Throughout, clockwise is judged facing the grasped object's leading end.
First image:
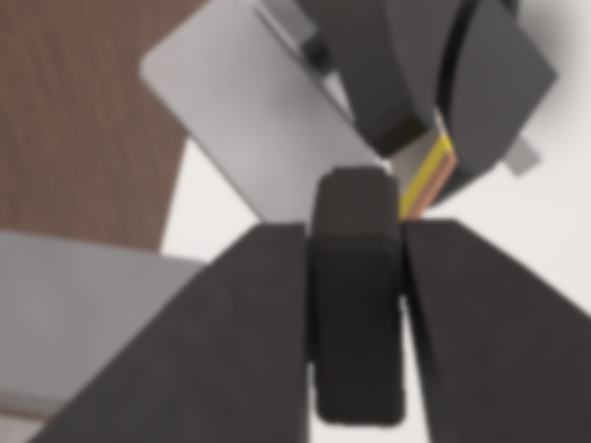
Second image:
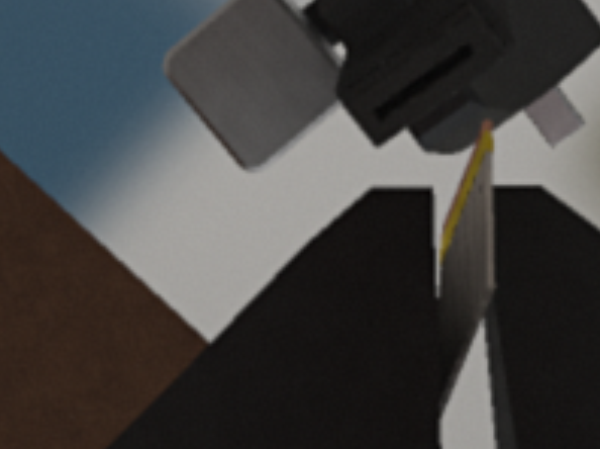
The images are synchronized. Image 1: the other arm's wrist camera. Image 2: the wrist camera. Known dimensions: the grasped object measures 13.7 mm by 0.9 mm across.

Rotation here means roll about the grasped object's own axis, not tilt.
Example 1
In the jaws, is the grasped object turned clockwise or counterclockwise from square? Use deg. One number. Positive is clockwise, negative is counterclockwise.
-22

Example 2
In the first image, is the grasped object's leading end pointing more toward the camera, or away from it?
Toward
